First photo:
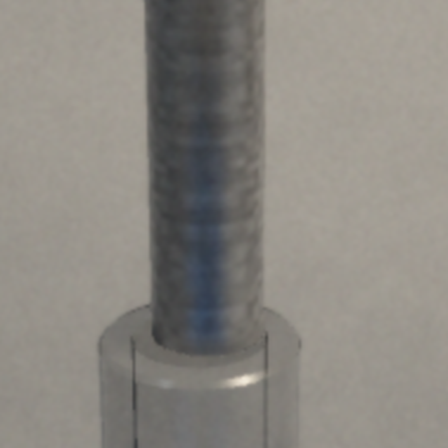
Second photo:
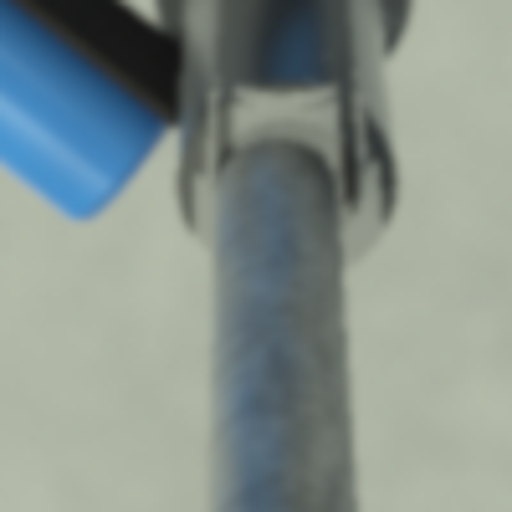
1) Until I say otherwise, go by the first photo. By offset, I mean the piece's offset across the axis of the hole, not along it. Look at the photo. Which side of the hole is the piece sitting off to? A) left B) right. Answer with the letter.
B
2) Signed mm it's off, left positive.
-0.6 mm
